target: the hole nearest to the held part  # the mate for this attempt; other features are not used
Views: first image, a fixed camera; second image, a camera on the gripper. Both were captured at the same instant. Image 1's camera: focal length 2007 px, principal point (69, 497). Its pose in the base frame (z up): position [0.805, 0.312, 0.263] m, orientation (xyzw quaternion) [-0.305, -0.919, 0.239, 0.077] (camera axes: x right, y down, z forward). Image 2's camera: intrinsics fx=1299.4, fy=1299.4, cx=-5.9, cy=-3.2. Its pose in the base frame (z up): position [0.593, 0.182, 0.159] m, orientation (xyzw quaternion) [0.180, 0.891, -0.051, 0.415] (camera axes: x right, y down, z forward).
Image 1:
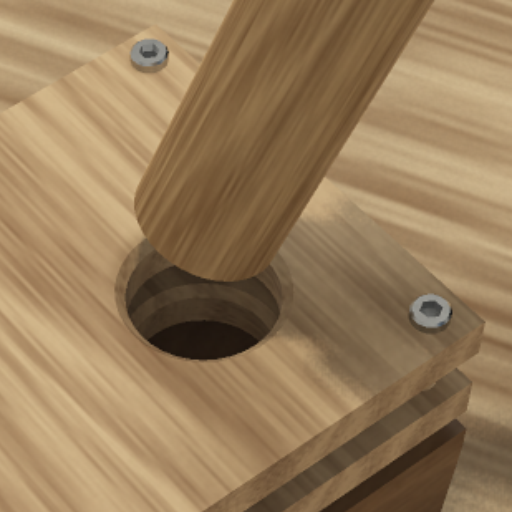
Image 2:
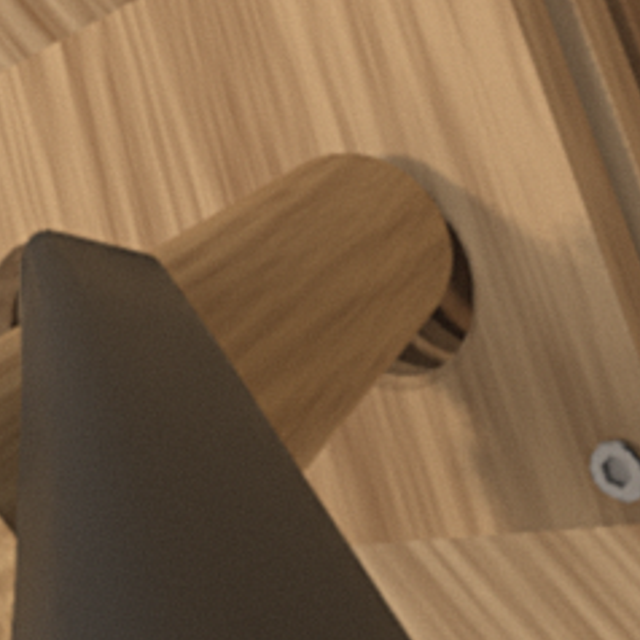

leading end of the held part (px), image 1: (206, 220)
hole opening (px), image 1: (203, 290)
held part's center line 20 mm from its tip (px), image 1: (260, 125)
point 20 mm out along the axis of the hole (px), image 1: (205, 198)
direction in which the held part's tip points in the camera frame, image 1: [-0.31, 0.53, 0.79]
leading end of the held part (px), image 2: (352, 247)
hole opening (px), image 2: (381, 281)
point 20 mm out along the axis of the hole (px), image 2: (275, 304)
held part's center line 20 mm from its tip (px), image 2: (299, 292)
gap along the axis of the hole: 8.7 mm
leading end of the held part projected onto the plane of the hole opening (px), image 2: (396, 238)
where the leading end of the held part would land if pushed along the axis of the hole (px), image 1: (206, 258)

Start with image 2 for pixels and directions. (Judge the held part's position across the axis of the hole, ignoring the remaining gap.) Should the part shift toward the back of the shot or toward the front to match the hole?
Toward the back

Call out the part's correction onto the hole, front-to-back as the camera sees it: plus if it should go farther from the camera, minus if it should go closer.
+3.6 mm

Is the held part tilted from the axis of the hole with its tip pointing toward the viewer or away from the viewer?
away

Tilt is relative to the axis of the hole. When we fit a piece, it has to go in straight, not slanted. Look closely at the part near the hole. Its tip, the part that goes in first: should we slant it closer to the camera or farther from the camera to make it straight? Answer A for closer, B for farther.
A

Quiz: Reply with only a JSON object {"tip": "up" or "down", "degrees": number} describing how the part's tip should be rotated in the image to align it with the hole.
{"tip": "down", "degrees": 10}

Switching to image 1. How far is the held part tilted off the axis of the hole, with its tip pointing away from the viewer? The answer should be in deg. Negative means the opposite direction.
-2

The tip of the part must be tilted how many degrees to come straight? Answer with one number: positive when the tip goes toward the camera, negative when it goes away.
-2°
